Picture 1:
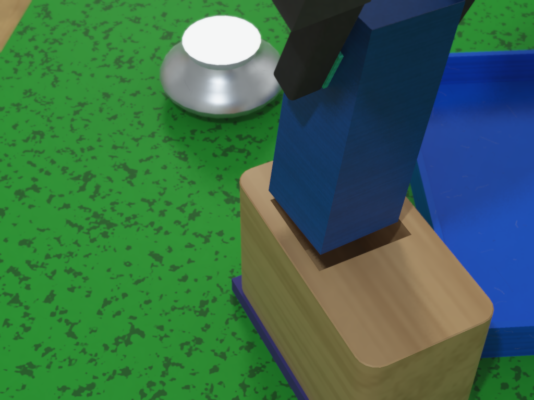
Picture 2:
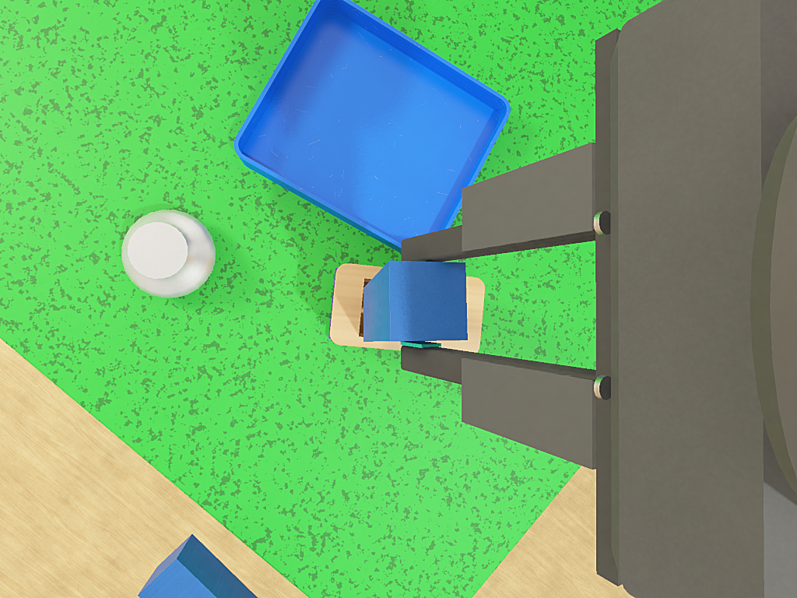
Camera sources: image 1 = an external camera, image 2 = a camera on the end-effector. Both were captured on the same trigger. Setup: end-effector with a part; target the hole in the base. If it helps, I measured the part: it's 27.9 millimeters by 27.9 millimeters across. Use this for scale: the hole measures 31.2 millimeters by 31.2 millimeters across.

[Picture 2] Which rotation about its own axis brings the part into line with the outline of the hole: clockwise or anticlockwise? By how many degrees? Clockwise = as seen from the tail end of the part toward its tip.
clockwise, 5.4 degrees

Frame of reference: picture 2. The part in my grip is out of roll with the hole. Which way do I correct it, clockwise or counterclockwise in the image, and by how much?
Clockwise, by 5.4°.

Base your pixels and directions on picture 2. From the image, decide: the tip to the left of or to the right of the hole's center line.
left

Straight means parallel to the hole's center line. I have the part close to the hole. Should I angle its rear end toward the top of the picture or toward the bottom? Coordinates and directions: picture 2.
Bottom

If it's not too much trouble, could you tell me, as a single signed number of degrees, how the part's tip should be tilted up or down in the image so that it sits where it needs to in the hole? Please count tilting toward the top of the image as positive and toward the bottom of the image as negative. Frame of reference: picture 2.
+4.9°

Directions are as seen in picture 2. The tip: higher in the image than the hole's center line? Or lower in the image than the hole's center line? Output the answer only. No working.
lower

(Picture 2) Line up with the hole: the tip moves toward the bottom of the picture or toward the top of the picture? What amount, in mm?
up, 2.3 mm

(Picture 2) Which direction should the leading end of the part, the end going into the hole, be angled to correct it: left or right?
right

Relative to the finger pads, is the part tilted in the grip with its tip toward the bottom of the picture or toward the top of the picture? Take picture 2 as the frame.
down
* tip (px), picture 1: [332, 206]
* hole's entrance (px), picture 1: [339, 217]
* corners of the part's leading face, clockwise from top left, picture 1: [268, 190], [344, 161], [397, 221], [320, 255]
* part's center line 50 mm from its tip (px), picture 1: [362, 76]
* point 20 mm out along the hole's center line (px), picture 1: [343, 170]
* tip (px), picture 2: [390, 314]
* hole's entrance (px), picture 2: [390, 310]
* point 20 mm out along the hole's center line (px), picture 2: [395, 310]
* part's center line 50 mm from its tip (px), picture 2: [410, 307]
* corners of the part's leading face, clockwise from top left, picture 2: [363, 288], [415, 288], [416, 341], [363, 341]
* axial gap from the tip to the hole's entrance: 5.3 mm
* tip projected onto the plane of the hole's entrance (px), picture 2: [388, 314]
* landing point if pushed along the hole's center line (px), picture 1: [331, 218]

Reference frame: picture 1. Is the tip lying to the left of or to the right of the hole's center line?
left
